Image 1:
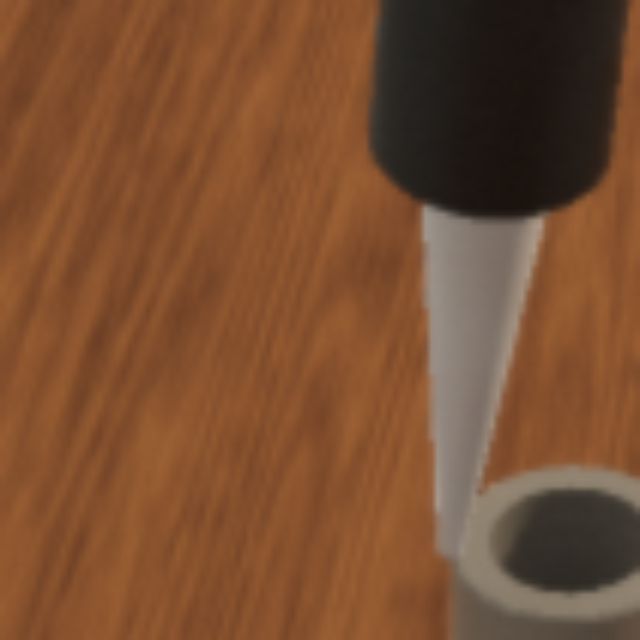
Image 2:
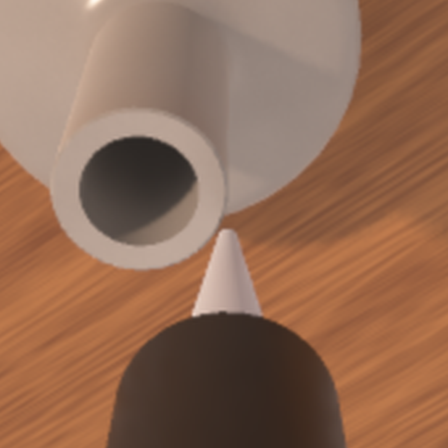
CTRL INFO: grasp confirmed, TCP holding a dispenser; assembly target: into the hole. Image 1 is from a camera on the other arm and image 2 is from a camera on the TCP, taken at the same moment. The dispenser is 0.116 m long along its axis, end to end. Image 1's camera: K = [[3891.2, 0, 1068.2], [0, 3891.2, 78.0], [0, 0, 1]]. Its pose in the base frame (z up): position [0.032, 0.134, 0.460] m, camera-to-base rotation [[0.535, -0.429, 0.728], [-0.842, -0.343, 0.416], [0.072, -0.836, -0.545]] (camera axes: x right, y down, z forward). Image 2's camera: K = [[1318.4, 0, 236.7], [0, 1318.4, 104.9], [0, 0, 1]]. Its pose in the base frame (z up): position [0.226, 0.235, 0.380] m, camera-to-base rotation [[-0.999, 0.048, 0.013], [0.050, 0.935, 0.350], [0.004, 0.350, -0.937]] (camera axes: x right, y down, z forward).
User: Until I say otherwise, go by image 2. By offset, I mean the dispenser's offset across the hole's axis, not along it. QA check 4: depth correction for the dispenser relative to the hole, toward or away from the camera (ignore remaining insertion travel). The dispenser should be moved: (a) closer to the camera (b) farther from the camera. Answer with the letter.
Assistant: a

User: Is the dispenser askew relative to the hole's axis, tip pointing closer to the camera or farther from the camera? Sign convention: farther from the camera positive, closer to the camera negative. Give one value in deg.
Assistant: 6.6

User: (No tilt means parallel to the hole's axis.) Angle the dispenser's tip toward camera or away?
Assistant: toward

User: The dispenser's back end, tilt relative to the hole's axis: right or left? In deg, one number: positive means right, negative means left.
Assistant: -0.5

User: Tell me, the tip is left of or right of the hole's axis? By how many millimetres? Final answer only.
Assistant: Right, 10.9 mm

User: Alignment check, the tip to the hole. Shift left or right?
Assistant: Left

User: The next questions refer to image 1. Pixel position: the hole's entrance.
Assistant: [571, 539]

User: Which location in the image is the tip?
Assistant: [450, 549]

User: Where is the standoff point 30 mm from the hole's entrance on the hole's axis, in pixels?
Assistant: [572, 263]

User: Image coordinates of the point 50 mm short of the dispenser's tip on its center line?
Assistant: [495, 92]

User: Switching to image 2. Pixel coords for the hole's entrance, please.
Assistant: [139, 191]

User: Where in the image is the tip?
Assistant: [227, 237]

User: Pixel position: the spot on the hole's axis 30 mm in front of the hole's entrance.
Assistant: [119, 317]

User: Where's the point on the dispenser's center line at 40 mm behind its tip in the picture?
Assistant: [226, 390]

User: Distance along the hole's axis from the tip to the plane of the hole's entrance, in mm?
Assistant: 3.3 mm

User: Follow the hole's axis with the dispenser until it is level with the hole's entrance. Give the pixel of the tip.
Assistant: [227, 225]

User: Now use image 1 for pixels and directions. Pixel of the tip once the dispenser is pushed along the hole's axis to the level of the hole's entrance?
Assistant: [451, 578]

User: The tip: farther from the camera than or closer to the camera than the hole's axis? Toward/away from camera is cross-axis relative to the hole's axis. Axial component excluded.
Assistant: Closer

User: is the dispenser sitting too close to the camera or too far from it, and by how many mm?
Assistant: too close to the camera, 4.8 mm

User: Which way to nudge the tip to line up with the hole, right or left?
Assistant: Right

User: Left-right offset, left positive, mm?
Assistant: 10.4 mm
